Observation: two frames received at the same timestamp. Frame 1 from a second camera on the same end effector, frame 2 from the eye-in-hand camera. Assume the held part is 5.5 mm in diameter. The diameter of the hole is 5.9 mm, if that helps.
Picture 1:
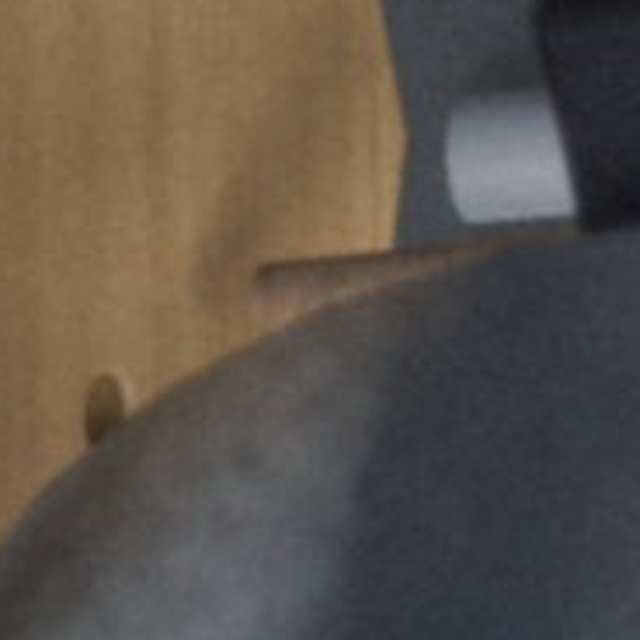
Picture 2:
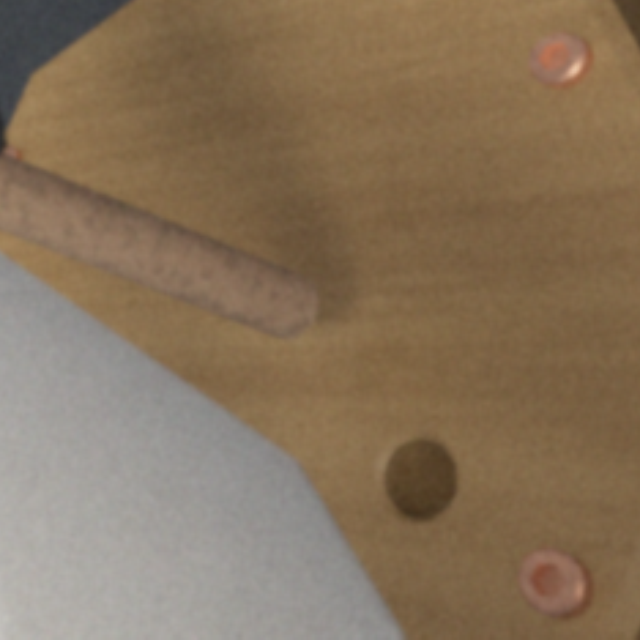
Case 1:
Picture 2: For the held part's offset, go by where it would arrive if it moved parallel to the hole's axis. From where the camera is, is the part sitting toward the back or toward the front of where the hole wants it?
back

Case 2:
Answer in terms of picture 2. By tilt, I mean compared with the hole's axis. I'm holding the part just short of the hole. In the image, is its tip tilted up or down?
Up

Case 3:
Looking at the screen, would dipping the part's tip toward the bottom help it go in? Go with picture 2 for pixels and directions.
Yes

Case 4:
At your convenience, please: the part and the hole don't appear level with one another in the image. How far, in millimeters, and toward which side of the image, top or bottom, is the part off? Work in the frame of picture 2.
Toward the top, 8.3 mm
